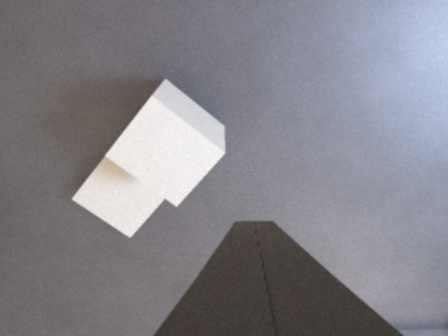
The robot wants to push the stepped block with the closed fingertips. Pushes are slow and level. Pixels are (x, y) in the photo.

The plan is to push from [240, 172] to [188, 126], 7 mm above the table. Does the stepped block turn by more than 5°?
Yes
